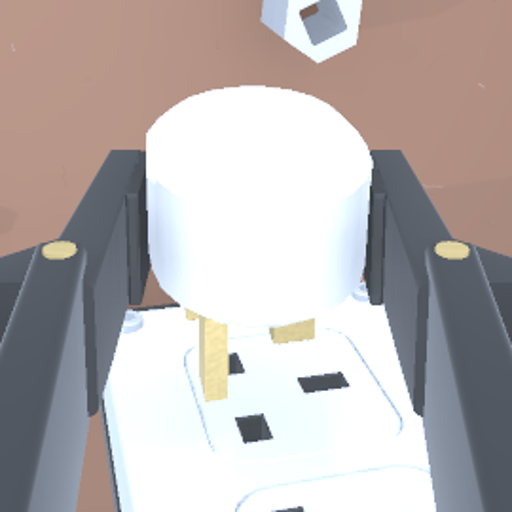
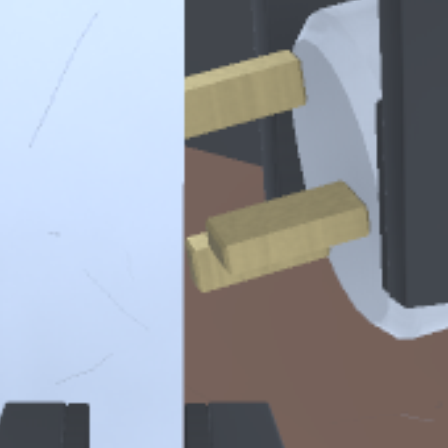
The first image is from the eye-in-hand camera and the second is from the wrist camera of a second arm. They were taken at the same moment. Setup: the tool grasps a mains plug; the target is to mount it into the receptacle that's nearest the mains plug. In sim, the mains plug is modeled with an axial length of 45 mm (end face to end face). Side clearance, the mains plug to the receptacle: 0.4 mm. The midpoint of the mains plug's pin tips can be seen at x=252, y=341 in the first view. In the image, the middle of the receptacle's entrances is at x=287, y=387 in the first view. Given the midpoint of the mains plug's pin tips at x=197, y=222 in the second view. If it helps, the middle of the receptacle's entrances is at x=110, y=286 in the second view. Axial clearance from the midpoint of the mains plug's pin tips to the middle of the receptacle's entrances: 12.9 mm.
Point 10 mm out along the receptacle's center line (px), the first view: x=287, y=341
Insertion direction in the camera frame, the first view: [0.00, 0.98, 0.22]
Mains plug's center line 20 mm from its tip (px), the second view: x=349, y=178
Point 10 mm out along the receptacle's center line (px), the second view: x=191, y=276
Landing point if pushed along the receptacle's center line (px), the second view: x=95, y=234
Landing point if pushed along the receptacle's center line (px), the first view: x=252, y=402

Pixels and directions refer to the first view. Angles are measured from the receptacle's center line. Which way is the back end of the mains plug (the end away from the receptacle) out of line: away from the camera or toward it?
Toward it

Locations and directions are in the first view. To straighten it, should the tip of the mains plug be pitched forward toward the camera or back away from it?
The tip should be pitched forward toward the camera.

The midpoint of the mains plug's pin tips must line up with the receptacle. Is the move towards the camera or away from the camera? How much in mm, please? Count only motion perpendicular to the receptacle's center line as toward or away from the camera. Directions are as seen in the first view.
Away, 5.1 mm

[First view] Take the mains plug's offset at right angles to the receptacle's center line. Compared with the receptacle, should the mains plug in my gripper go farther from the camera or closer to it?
It should go farther from the camera.

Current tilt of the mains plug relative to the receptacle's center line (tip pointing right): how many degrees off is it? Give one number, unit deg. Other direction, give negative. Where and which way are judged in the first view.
-1

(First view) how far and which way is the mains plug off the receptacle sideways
6.6 mm left
